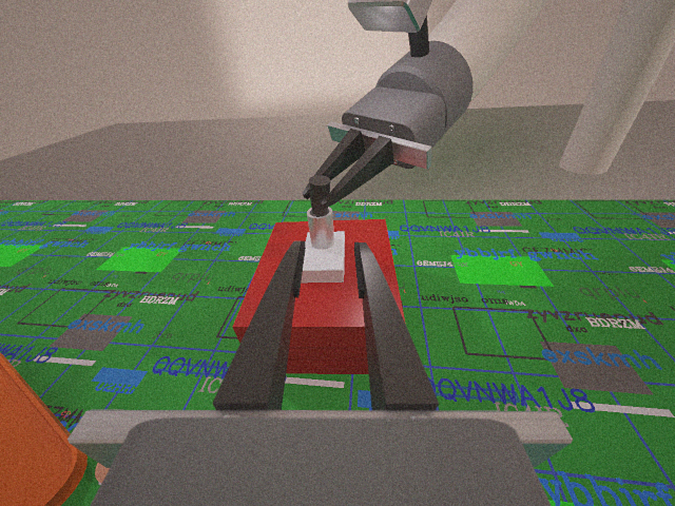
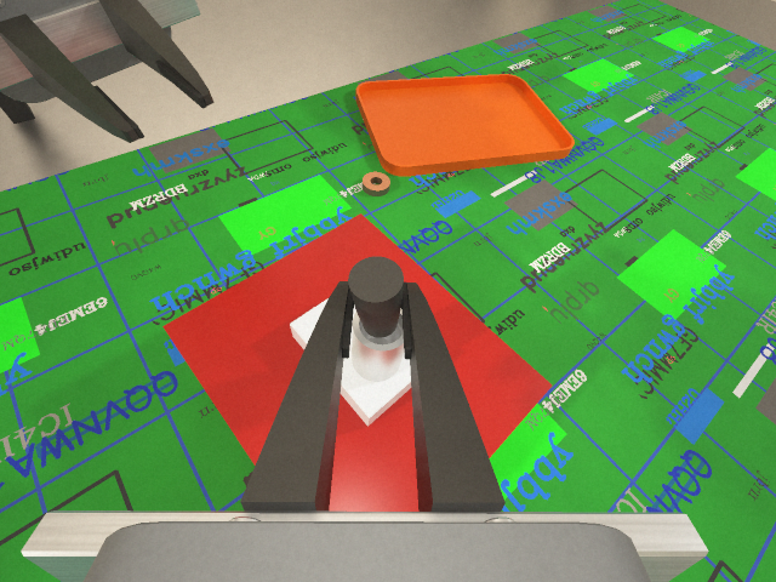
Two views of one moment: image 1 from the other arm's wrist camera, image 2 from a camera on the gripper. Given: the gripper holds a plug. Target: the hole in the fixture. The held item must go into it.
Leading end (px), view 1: [319, 211]
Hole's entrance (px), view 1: [319, 211]
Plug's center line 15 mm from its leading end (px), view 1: [319, 193]
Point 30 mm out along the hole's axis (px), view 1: [315, 174]
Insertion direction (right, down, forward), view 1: [0.06, 0.80, 0.60]
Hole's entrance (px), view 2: [381, 323]
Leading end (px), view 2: [380, 321]
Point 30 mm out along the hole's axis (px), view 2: [390, 271]
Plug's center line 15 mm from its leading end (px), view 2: [377, 298]
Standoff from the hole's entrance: 1 mm
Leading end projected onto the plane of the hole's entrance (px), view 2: [379, 323]
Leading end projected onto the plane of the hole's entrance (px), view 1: [319, 212]
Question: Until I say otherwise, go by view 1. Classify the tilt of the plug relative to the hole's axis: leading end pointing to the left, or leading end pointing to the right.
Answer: Left
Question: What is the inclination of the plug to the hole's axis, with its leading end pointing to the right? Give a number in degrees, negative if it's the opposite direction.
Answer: -5.1
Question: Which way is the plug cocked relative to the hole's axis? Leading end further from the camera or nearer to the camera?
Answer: Further
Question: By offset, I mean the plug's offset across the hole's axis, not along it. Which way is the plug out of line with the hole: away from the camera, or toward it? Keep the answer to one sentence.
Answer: It is out of line toward the camera.
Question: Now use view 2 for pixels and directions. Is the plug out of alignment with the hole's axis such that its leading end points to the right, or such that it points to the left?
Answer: Right
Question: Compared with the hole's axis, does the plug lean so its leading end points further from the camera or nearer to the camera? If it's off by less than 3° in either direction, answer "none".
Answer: none
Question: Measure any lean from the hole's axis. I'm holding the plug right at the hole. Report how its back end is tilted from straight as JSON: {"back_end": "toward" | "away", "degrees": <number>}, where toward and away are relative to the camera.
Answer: {"back_end": "toward", "degrees": 2.1}
